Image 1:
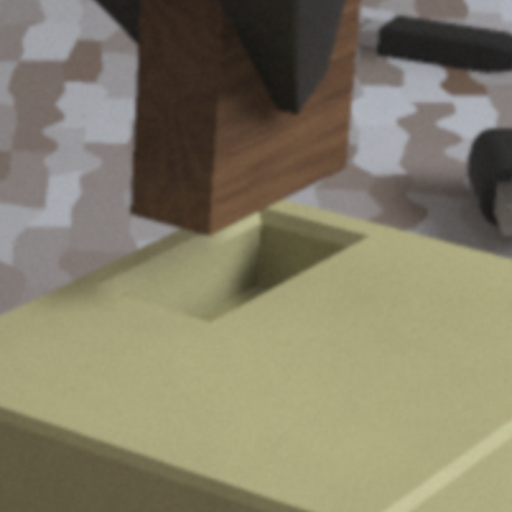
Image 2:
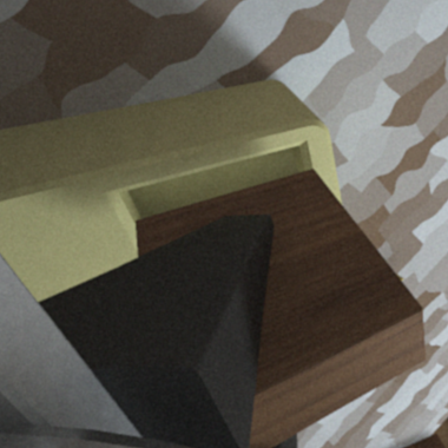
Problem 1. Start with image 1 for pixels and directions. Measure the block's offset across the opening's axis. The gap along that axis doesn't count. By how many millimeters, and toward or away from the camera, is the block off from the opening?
1.2 mm away from the camera.
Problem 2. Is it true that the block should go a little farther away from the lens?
No
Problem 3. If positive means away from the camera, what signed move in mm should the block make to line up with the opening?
-1.2 mm
